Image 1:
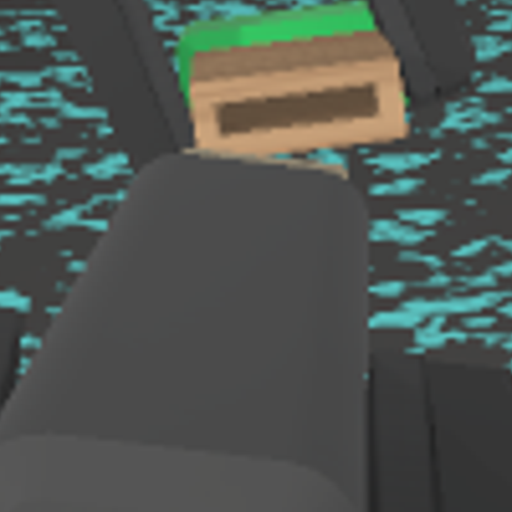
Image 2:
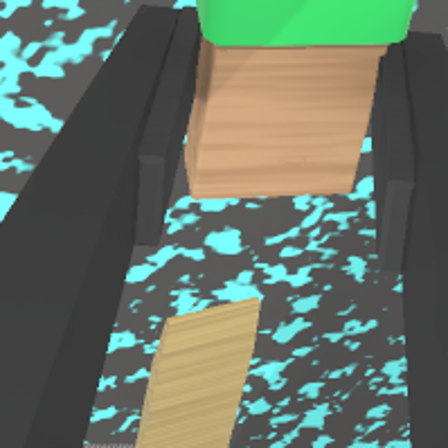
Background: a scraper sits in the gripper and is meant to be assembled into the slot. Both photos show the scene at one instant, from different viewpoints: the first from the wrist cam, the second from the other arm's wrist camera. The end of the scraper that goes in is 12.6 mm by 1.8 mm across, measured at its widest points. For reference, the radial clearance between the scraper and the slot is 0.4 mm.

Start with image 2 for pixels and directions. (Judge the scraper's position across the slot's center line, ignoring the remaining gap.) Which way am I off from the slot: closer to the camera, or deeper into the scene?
Closer to the camera.

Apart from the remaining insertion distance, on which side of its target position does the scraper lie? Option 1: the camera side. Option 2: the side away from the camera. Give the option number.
1

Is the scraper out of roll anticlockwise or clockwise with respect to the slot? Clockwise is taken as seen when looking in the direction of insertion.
Clockwise

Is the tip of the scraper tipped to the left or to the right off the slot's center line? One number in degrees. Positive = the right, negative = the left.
1.8

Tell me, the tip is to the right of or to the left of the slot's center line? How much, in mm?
3.0 mm left

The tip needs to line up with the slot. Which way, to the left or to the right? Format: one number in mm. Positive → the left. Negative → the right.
-3.0

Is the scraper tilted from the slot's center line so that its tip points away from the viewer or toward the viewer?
Away
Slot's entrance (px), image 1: [298, 110]
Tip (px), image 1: [265, 161]
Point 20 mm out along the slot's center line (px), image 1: [303, 148]
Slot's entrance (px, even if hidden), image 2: [267, 172]
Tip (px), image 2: [214, 309]
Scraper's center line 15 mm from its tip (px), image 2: [195, 391]
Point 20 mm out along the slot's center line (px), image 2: [243, 292]
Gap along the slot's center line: 23.1 mm
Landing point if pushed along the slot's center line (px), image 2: [239, 172]
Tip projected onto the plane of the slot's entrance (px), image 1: [262, 117]
